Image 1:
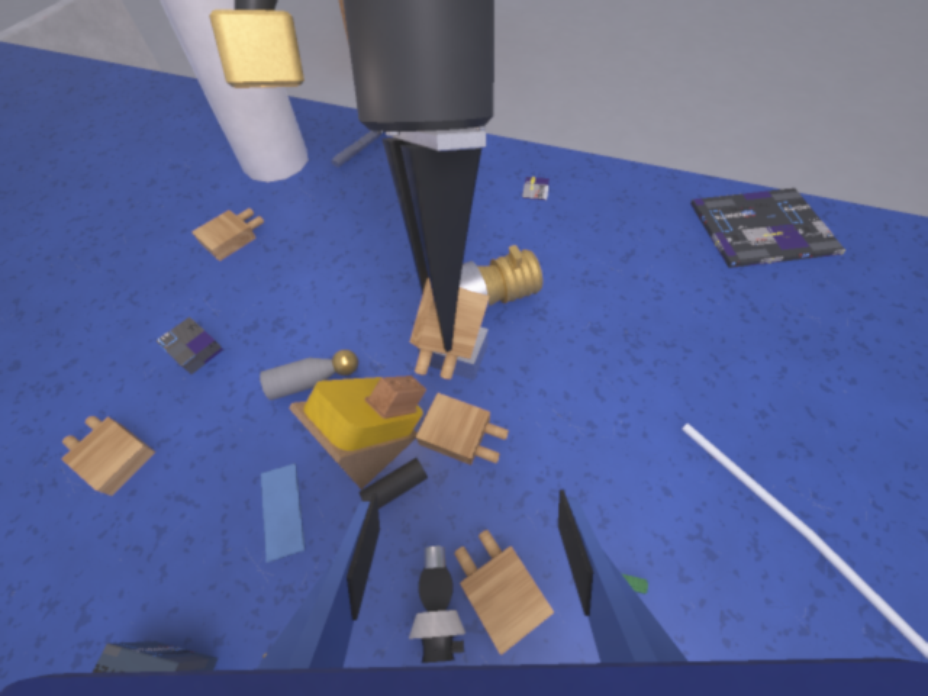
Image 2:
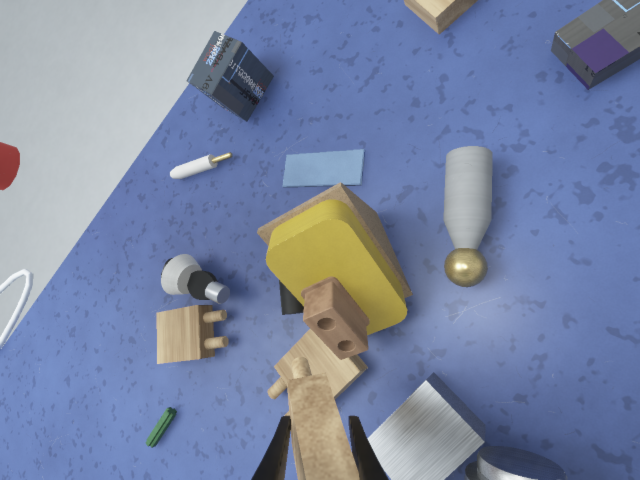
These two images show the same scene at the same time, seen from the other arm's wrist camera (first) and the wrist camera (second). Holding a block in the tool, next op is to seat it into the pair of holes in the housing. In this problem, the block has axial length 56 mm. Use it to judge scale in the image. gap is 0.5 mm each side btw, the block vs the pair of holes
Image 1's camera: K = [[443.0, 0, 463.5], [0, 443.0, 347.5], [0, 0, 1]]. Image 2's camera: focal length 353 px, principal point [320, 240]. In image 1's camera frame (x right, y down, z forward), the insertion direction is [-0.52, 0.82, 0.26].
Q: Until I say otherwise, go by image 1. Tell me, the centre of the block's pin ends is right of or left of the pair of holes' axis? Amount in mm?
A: 12.4 mm right
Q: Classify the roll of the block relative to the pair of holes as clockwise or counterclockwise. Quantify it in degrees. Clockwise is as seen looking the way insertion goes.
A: 33° clockwise
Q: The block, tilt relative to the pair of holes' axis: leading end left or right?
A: Right
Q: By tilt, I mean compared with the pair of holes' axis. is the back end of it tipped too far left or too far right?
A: left
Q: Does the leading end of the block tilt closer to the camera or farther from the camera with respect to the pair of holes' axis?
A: Closer
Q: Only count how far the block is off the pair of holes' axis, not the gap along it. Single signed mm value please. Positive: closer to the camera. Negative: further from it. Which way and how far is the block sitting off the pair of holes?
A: 10.8
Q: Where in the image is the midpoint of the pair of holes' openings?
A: [404, 383]
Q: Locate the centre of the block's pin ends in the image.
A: [433, 375]
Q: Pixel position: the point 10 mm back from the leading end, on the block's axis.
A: [437, 360]
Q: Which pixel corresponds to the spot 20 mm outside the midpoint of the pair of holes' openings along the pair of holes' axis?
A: [420, 358]
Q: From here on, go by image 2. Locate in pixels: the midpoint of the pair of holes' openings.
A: [336, 335]
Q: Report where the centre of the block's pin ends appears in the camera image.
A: [300, 377]
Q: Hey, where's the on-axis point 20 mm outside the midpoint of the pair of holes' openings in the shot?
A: [337, 374]
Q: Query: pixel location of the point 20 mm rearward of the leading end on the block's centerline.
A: [310, 418]
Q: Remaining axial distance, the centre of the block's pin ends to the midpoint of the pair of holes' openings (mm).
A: 18.7 mm
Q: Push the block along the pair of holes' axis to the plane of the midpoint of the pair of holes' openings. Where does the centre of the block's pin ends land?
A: [303, 342]
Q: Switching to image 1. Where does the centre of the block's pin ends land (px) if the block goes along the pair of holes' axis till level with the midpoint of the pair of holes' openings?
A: [418, 399]
